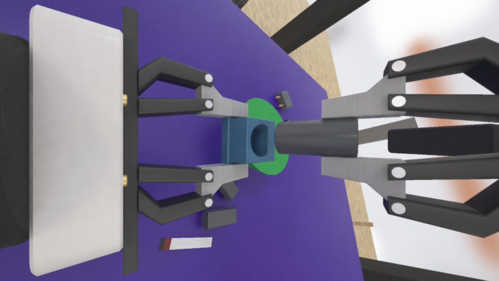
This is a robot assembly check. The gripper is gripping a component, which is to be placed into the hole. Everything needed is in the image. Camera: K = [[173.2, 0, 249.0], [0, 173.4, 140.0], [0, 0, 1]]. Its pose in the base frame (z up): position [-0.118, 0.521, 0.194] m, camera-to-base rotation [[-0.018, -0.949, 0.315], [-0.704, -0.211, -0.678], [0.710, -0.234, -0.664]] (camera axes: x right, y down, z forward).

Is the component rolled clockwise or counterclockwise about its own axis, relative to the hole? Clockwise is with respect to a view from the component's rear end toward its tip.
clockwise

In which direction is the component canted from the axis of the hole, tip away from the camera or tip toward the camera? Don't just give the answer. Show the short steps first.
Tip at [280, 137]
30 mm back along its center line: [333, 137]
If it were straight, that would be at [329, 137]
The difference has a component of 5.2 px away from the camera
At about 0.69 px/mm, that's 5.2 / 0.69 = 7.5 mm
Its rear end leans asin(7.5 / 30) = 14° that way, so its tip points toward the camera
So: toward

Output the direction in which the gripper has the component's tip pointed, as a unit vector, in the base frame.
[0.18, 0.27, -0.95]

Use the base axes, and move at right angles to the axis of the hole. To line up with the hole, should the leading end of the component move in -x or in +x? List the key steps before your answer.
Move down in the image ≈ 1.8 mm, along [-0.95, -0.22, -0.24]
Move away from the camera ≈ -3.2 mm, along [0.22, -0.98, 0.02]
x: 1.8 × -0.95 + -3.2 × 0.22 = -2.4 mm
So: -x

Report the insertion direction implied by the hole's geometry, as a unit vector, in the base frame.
[0.24, 0.03, -0.97]

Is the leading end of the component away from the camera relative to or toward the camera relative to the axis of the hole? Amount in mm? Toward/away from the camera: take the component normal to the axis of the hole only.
away, 3.2 mm

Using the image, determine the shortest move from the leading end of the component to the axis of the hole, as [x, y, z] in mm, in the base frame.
[-2.4, 2.7, -0.5]

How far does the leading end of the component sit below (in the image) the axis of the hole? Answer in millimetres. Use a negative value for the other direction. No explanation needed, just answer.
-1.8

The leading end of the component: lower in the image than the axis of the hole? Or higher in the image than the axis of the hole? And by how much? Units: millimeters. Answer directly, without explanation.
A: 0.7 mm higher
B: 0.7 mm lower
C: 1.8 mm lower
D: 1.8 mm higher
D
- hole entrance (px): [262, 140]
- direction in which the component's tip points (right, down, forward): [-0.87, 0.00, 0.50]

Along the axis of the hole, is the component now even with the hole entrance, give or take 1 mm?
no
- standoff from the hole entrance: 11.8 mm
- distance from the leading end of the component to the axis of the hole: 3.6 mm
